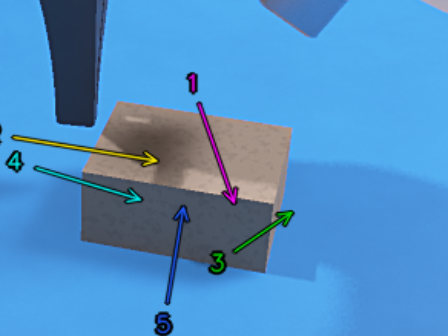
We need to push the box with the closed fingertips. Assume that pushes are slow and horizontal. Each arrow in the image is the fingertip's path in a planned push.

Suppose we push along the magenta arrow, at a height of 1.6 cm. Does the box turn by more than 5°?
Yes
